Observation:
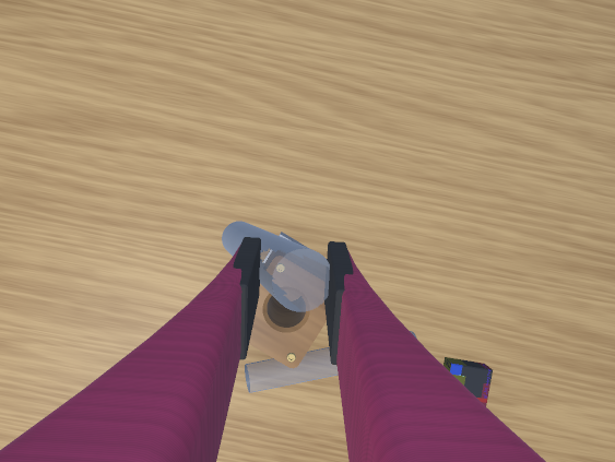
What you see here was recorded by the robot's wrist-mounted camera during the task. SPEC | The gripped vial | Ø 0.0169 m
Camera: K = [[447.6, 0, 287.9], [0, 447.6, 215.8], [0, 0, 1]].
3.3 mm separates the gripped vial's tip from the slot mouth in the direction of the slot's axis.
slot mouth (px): (286, 309)
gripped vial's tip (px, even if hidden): (238, 238)
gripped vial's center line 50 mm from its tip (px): (259, 251)
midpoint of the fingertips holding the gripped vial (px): (293, 269)
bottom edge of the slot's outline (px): (286, 328)
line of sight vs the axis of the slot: 18 degrees
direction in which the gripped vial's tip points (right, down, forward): [-0.27, -0.06, 0.96]
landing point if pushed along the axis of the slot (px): (239, 237)
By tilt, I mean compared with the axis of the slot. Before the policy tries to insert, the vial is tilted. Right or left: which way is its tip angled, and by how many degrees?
Left, 17 degrees
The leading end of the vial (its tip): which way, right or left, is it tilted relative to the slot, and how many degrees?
Left, 17°
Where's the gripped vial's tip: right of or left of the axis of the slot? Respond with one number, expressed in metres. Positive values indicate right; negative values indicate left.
-0.0232
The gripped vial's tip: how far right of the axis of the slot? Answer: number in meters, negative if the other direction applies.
-0.0232
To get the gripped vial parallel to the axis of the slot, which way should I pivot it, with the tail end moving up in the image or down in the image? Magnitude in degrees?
down, 2 degrees
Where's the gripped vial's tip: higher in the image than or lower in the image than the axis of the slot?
higher
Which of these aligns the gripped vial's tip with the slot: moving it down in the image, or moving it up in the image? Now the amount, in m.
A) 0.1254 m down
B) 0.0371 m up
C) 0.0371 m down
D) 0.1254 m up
C
